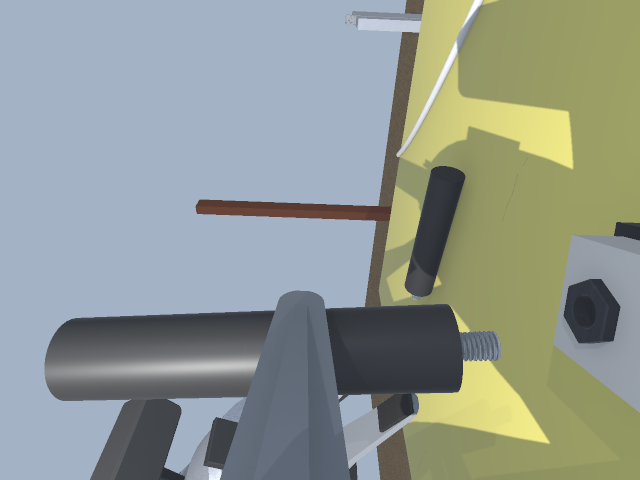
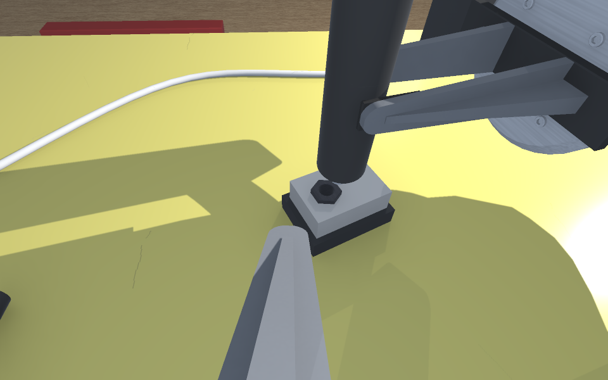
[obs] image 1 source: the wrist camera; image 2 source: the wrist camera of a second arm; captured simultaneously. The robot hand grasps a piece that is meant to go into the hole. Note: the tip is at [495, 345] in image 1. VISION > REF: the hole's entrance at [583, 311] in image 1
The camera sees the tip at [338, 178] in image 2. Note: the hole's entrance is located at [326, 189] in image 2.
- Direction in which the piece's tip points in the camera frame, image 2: [-0.03, 0.56, 0.82]
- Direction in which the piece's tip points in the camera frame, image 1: [1.00, -0.05, -0.06]
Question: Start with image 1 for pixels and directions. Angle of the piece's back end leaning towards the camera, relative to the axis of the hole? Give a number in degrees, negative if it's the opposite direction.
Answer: -5
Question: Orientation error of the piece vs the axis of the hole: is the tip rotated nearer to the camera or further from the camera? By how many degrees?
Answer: 5° nearer
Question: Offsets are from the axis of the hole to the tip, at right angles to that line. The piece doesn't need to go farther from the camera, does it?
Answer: No, it doesn't.
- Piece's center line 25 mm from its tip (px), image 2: [344, 145]
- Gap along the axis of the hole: 20.7 mm
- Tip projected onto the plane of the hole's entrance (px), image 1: [571, 348]
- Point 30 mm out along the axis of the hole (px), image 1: [468, 307]
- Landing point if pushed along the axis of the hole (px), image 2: [334, 204]
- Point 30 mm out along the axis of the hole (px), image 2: [331, 150]
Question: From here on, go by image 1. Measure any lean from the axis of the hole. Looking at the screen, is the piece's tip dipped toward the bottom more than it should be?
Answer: No
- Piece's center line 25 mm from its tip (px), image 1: [402, 348]
